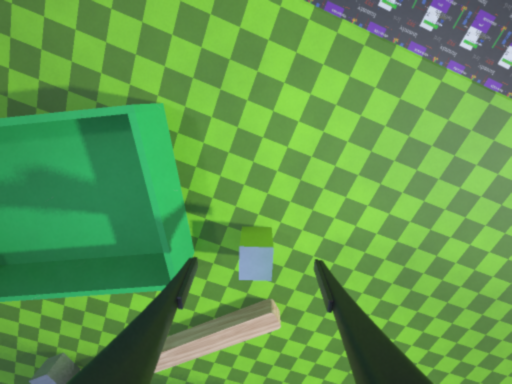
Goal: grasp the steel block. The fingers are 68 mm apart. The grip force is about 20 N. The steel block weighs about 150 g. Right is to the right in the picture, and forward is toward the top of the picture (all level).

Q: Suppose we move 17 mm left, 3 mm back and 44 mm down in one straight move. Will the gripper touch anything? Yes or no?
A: Yes

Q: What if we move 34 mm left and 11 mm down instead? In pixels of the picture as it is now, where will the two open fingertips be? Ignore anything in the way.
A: [147, 251] and [255, 253]

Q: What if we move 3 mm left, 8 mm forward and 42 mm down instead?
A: [205, 217] and [298, 219]

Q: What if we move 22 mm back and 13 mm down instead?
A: [204, 278] and [307, 280]

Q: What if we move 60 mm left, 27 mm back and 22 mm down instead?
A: [123, 273] and [219, 275]

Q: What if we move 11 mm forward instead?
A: [196, 246] and [315, 248]

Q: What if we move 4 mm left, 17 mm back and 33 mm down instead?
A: [204, 253] and [297, 255]

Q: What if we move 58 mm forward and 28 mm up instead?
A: [170, 183] and [339, 187]
